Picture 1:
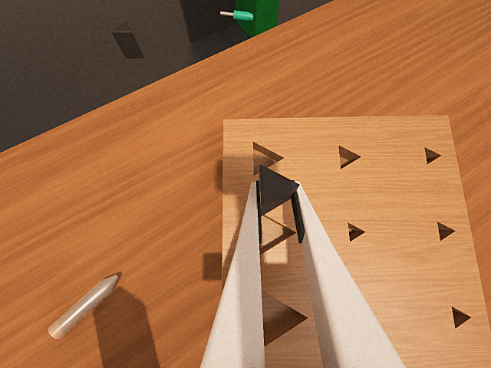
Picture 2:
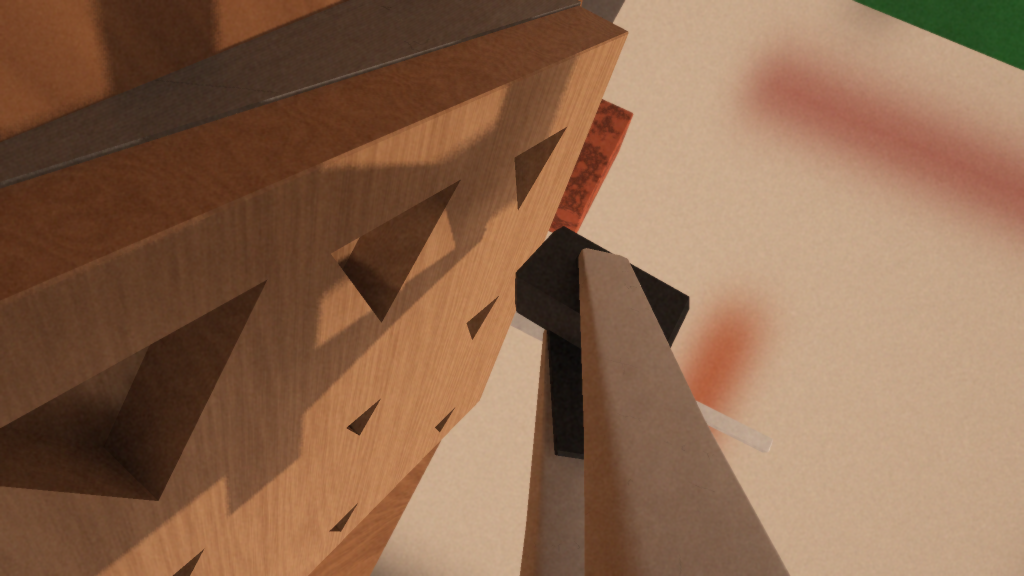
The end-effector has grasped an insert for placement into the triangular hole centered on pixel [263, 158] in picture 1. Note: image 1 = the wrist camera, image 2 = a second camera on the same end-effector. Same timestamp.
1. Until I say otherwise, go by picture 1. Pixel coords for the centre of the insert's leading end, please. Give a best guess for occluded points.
(268, 200)

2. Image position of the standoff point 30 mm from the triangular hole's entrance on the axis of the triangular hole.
(266, 143)

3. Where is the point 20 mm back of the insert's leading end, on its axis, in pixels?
(271, 191)

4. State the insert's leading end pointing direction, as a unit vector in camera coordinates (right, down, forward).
[0.02, 0.29, 0.96]

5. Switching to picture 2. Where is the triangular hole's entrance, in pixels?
(533, 165)

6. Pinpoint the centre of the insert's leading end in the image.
(528, 269)

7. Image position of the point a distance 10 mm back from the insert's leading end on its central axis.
(568, 292)

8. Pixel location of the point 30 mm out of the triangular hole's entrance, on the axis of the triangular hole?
(631, 226)

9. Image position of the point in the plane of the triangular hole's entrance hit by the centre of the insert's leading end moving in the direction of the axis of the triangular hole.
(454, 219)

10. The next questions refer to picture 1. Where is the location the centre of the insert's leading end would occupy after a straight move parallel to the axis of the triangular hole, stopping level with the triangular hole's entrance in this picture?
(266, 203)

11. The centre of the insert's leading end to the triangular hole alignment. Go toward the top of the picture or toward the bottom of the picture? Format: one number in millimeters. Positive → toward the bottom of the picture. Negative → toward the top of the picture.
-33.5

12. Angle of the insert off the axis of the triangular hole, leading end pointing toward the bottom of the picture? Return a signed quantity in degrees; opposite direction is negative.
5

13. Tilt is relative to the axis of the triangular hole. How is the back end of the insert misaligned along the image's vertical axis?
Tilted up

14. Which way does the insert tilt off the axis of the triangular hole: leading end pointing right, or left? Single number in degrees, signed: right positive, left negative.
0
